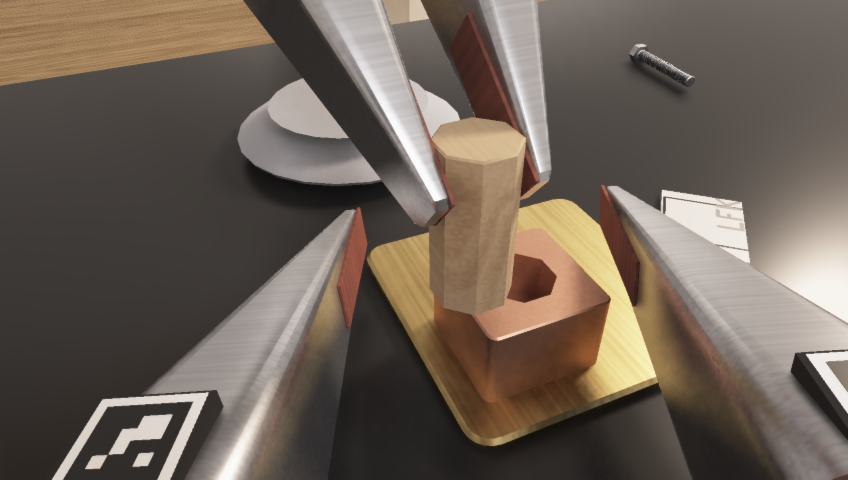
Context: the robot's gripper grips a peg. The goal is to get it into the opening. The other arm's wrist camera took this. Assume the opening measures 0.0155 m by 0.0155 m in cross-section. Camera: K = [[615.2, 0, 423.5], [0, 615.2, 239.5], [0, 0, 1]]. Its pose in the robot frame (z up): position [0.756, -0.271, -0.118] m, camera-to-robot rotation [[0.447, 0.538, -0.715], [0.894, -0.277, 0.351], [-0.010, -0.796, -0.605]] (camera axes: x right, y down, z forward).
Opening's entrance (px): (519, 276)
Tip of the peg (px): (470, 287)
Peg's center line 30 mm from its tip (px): (476, 157)
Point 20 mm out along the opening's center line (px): (527, 201)
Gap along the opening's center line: 6.0 mm
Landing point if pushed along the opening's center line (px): (469, 309)
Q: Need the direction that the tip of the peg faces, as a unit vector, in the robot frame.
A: [0.00, 0.00, -1.00]
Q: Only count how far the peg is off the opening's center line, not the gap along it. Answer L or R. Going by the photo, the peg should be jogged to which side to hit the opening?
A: R
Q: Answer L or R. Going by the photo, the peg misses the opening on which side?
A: L
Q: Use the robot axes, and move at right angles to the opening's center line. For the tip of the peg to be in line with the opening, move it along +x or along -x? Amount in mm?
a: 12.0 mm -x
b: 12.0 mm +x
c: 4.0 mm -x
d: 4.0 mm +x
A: c
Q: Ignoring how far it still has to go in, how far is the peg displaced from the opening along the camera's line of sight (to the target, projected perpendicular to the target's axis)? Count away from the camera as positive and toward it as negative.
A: -11.8 mm
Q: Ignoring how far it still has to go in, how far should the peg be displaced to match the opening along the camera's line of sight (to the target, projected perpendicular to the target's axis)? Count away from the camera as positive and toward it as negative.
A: +11.8 mm
